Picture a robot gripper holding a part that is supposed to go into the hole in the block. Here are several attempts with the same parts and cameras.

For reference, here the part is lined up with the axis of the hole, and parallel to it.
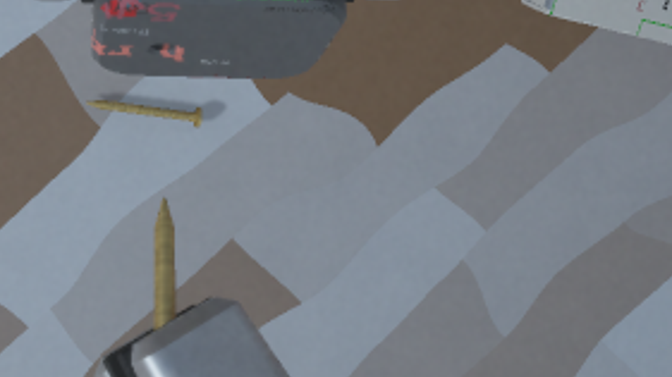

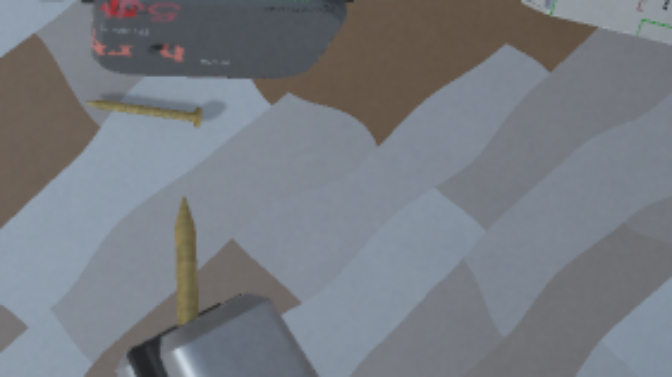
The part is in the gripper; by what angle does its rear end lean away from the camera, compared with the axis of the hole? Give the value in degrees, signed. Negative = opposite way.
-3.8
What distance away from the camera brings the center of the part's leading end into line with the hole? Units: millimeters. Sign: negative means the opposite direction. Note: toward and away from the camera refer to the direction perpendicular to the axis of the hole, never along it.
-1
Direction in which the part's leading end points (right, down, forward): [-0.07, -0.89, 0.46]

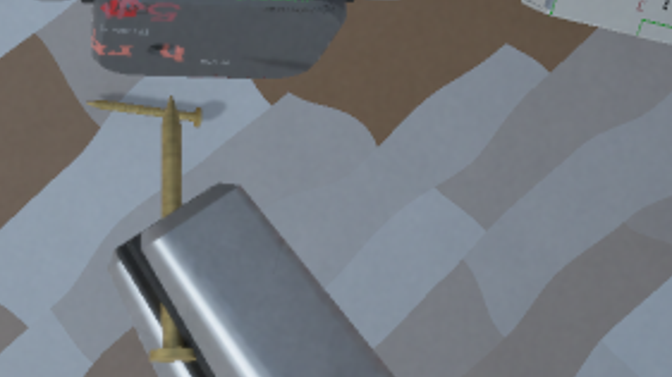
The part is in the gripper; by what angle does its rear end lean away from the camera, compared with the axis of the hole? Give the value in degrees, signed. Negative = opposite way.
0.0
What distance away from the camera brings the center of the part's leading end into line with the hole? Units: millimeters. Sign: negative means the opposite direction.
1
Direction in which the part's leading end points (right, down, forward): [-0.04, -0.92, 0.40]

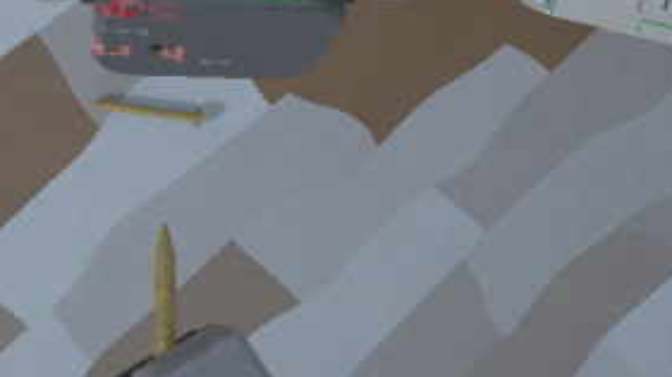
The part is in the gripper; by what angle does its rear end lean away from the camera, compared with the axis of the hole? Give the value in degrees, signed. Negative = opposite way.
0.1
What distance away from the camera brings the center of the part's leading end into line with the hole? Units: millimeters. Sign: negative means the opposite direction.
0
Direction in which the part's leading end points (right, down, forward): [-0.04, -0.92, 0.40]

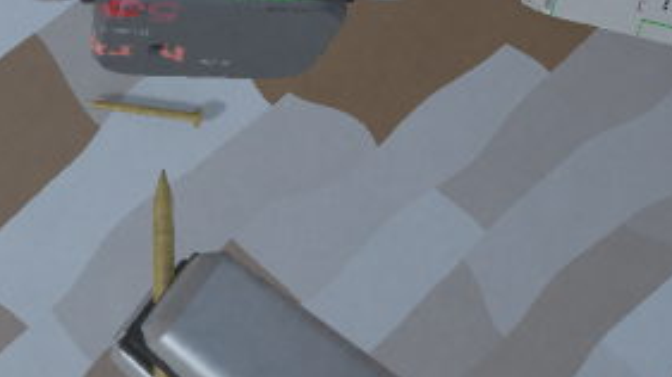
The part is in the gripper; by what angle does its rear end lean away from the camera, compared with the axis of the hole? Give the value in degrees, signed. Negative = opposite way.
0.1
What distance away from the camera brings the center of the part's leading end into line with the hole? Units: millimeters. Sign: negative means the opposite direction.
0
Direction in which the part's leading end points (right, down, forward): [-0.04, -0.92, 0.40]

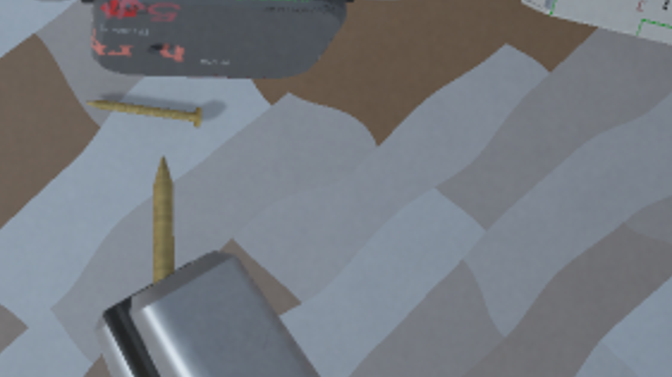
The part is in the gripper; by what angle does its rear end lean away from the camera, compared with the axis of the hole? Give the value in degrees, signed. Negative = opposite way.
0.0
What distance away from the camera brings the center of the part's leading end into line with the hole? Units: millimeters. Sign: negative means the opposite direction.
0
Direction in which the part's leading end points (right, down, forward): [-0.04, -0.92, 0.40]

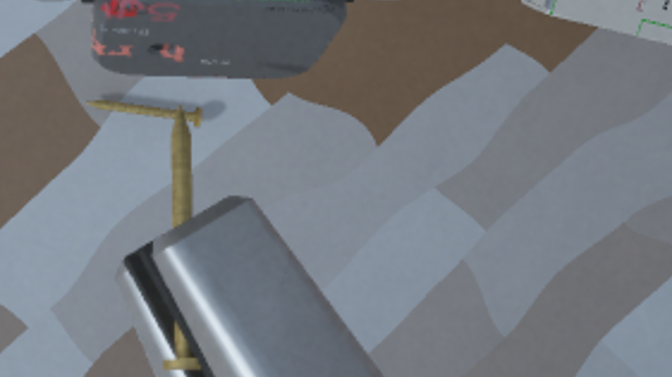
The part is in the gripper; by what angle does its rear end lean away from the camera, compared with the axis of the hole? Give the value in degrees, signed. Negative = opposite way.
2.9
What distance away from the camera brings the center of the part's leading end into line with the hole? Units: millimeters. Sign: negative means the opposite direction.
-1
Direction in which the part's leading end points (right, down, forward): [-0.05, -0.93, 0.35]

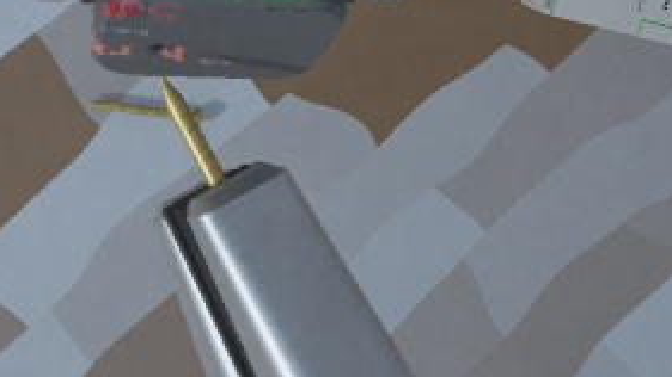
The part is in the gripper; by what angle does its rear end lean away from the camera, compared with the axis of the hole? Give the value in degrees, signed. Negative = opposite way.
21.8
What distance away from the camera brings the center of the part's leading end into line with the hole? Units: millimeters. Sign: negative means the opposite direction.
1
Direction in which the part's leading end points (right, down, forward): [-0.47, -0.88, -0.01]
